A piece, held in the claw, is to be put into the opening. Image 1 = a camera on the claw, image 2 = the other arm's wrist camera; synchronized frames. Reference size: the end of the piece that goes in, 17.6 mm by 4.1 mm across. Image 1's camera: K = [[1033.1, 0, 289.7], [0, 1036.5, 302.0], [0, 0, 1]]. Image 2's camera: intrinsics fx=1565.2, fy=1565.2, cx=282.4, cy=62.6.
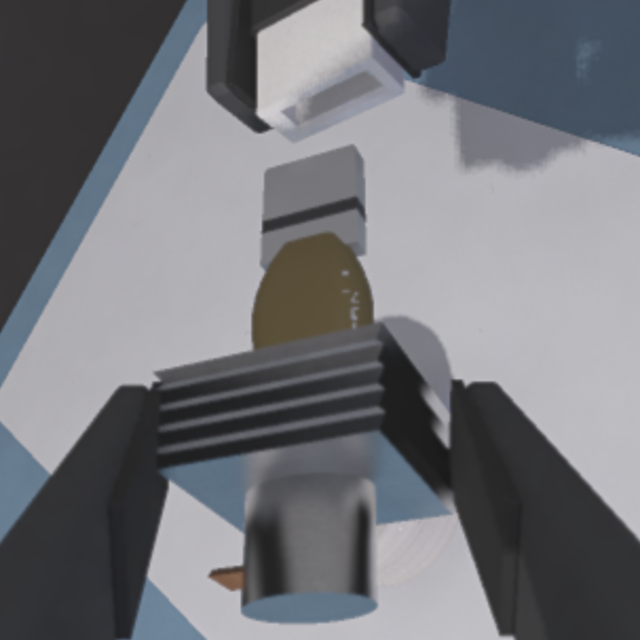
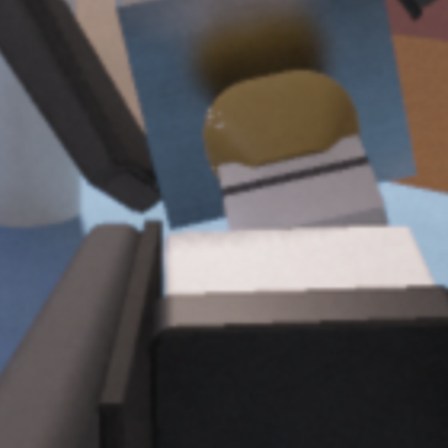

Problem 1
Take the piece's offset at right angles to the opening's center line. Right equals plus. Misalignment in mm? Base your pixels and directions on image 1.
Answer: -3 mm
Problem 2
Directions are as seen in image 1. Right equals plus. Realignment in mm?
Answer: 3 mm
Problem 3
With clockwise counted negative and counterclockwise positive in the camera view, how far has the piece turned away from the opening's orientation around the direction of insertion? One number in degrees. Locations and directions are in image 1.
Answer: -11.5°
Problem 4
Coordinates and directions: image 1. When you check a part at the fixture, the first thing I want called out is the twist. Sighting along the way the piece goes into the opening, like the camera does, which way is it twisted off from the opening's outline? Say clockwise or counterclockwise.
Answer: clockwise
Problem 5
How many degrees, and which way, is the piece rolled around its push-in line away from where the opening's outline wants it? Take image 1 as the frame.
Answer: 11.5° clockwise.
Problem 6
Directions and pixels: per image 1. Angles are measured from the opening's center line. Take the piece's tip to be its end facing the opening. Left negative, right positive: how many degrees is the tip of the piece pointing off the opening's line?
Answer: 1.5°
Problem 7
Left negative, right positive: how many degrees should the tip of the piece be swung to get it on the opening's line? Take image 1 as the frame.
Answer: -1.5°
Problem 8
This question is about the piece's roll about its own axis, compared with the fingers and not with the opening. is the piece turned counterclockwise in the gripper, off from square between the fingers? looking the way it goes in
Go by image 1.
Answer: yes
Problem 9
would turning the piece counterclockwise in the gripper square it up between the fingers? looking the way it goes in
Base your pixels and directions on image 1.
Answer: no
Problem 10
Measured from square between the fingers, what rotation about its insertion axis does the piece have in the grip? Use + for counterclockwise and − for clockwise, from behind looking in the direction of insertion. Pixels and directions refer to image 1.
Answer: 24.8°
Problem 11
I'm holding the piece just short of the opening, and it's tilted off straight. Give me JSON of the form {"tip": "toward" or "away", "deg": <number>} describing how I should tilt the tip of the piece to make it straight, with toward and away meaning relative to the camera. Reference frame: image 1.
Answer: {"tip": "toward", "deg": 4.9}
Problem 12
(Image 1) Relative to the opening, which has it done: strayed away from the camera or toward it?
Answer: away
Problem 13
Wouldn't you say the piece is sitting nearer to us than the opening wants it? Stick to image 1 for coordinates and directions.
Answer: No
